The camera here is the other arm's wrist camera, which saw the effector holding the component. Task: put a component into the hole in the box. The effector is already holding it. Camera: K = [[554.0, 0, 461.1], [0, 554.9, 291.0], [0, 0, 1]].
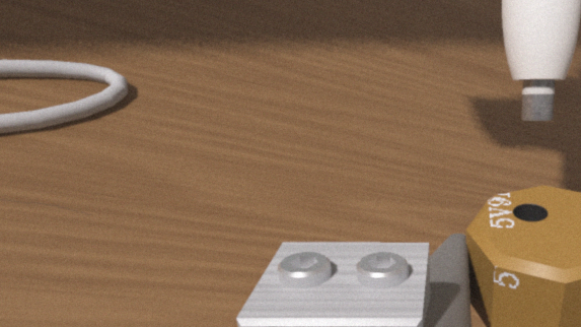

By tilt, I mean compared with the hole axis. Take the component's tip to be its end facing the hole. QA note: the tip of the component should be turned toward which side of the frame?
Left
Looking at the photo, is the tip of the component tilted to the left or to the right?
To the right.
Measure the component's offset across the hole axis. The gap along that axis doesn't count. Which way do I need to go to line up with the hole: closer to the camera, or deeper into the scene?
Closer to the camera.
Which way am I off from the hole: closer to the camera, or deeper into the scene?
Deeper into the scene.
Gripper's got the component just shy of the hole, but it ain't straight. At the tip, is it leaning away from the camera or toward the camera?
Toward
